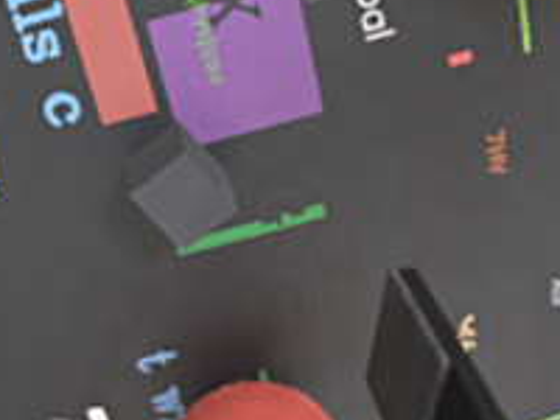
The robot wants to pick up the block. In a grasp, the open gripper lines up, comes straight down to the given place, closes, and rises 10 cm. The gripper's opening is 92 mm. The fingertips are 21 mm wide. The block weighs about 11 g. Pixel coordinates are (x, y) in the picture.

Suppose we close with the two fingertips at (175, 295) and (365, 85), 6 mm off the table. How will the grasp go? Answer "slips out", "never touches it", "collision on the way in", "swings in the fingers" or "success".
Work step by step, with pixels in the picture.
Way in: clear.
Between the pads: nothing. They close 2 mm to the side of it.
Answer: never touches it
